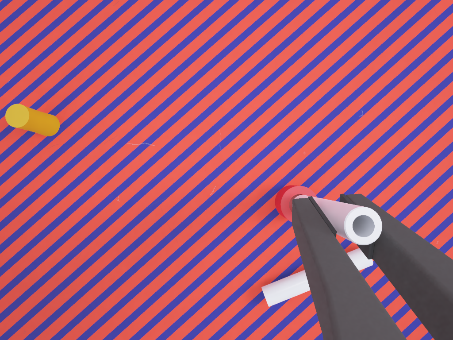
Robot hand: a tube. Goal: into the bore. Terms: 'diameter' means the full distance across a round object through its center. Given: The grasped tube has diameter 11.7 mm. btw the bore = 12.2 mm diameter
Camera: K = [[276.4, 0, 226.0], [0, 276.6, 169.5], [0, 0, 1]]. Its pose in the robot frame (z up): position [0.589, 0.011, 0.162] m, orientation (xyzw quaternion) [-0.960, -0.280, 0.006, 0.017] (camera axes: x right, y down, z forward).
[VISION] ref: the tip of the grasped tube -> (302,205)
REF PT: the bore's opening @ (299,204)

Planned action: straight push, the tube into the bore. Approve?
Yes. It's lined up and straight, so slide it straight in.

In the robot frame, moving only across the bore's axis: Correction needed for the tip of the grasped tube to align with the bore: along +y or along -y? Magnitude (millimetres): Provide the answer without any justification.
0 mm

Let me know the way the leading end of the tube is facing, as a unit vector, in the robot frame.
[0.00, 0.00, -1.00]

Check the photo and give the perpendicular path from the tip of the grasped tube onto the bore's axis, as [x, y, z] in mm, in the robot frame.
[0.2, -0.1, 0.0]

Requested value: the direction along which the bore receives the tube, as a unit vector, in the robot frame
[0.00, 0.00, -1.00]

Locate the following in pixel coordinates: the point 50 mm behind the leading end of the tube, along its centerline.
(339,218)

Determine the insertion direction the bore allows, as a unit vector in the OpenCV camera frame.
[0.00, 0.04, 1.00]

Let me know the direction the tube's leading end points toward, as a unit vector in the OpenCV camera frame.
[0.00, 0.04, 1.00]

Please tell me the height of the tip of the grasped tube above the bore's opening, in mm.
6 mm

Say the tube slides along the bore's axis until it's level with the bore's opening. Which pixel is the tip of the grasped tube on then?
(299,204)
